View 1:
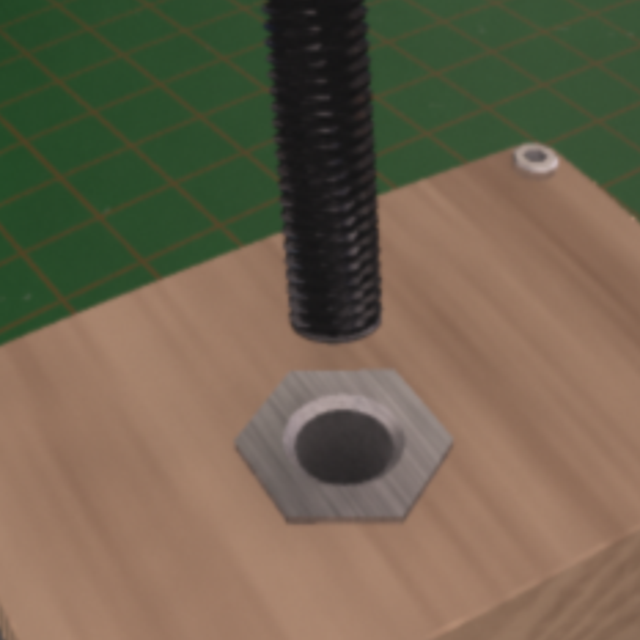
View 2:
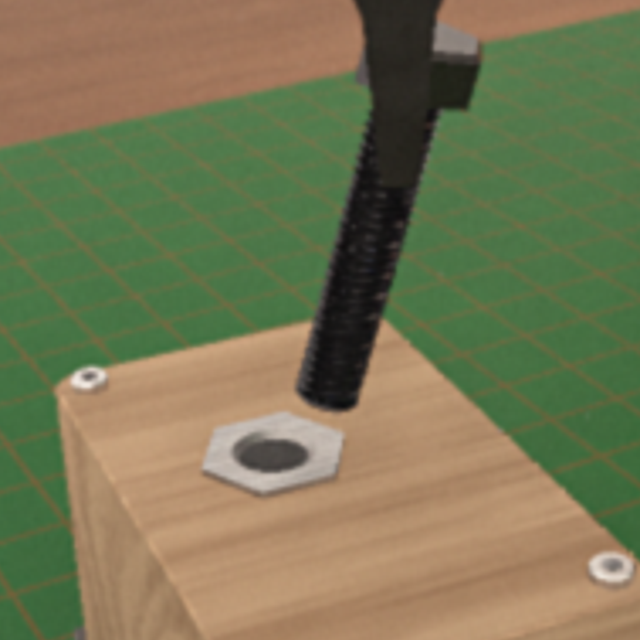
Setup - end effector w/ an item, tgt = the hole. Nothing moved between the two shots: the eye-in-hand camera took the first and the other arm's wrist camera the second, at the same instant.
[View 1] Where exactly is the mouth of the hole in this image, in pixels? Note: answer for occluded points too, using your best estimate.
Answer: (344, 439)
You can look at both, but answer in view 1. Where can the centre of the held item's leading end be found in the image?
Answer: (336, 322)
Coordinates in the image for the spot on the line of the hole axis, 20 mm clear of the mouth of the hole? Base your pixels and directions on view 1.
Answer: (344, 300)
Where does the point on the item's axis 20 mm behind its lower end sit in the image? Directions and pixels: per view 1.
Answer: (324, 142)
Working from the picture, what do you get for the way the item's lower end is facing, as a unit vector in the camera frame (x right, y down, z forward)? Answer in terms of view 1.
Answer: [0.12, 0.77, 0.62]
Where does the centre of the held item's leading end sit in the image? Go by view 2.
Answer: (325, 396)
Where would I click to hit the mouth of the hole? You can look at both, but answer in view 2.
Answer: (273, 450)
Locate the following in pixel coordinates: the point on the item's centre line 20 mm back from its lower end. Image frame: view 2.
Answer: (359, 277)
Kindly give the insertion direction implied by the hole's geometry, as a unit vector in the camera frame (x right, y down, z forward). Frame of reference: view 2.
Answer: [0.05, 0.87, 0.48]
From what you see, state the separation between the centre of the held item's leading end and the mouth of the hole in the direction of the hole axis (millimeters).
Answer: 9.2
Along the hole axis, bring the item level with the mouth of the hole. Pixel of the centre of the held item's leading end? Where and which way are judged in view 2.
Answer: (327, 449)
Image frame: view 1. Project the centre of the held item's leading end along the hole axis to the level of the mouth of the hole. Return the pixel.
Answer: (336, 382)
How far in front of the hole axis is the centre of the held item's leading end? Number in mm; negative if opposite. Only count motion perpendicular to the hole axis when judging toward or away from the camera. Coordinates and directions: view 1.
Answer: -8.1
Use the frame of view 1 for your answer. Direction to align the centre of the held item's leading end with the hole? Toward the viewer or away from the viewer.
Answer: Toward
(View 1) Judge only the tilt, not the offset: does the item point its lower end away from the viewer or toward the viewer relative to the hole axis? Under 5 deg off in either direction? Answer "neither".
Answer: Toward
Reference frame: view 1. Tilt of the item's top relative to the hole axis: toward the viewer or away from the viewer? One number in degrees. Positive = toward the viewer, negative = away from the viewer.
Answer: -15
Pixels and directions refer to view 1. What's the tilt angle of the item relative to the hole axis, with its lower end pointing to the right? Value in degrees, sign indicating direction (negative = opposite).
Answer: 2
